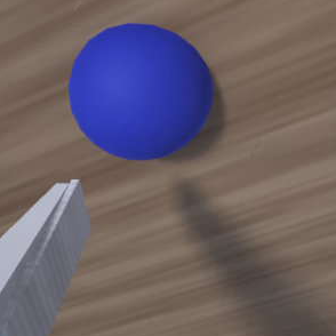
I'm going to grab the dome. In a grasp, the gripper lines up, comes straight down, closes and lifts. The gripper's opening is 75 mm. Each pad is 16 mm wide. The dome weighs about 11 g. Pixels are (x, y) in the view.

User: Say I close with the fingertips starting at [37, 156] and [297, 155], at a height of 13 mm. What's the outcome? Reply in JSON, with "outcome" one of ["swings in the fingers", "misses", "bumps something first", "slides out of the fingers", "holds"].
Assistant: {"outcome": "slides out of the fingers"}
